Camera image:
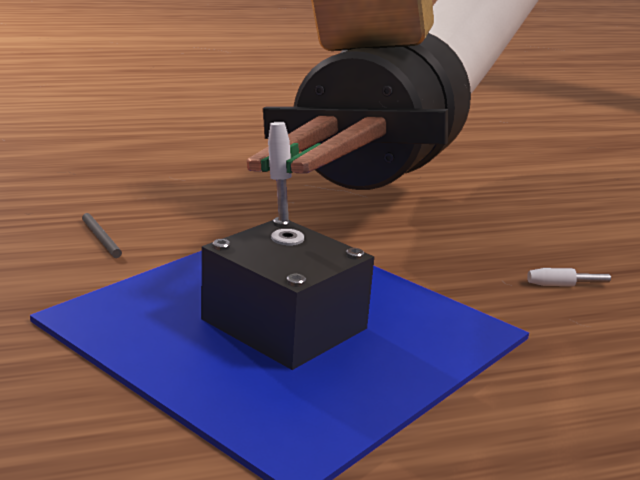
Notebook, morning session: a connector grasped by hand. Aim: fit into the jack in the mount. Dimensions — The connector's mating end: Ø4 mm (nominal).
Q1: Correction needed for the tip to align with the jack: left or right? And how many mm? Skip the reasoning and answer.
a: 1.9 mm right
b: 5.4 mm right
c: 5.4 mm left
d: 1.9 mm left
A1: a
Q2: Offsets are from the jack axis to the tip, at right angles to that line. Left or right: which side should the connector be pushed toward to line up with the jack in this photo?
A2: right
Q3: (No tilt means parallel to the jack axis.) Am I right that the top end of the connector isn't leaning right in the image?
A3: Yes
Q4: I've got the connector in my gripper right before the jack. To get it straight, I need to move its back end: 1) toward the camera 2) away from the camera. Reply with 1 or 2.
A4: 1
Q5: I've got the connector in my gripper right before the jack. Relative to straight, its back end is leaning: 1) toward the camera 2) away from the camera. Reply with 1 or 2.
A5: 2
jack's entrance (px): (287, 235)
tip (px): (283, 220)
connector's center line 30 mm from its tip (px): (279, 147)
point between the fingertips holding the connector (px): (275, 166)
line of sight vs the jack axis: 65.5°
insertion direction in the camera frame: [-0.07, 0.91, 0.42]
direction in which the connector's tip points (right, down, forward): [0.05, 0.95, 0.31]
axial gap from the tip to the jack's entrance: 6.4 mm
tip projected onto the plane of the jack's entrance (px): (283, 235)
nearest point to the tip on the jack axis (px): (288, 220)
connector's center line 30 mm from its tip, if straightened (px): (287, 149)
